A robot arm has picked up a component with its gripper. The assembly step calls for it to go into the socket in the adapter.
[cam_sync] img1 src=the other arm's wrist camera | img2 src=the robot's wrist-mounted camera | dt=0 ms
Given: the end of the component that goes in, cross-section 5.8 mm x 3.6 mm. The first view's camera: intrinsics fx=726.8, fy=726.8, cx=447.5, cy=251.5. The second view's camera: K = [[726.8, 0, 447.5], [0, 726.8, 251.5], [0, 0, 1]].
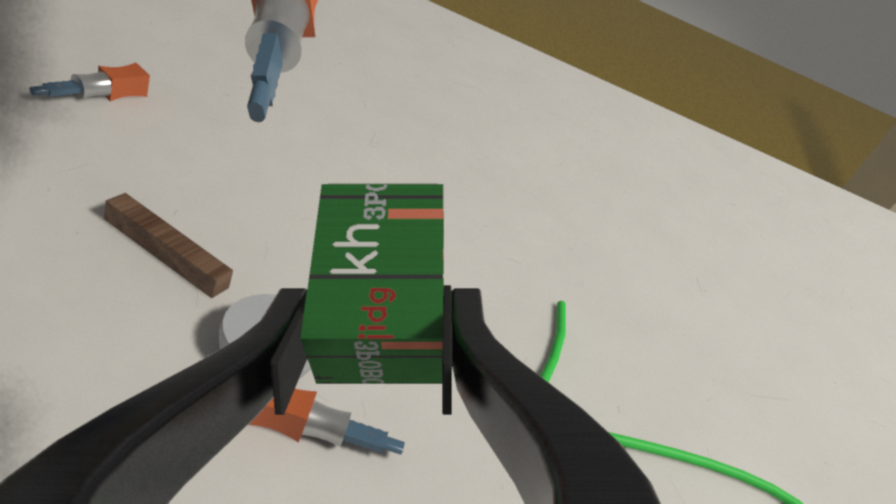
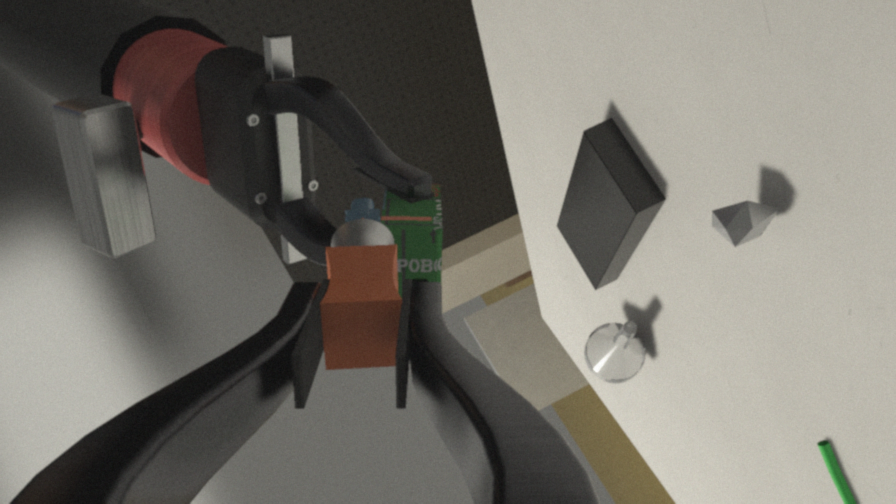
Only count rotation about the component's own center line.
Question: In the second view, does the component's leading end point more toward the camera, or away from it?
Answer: Away
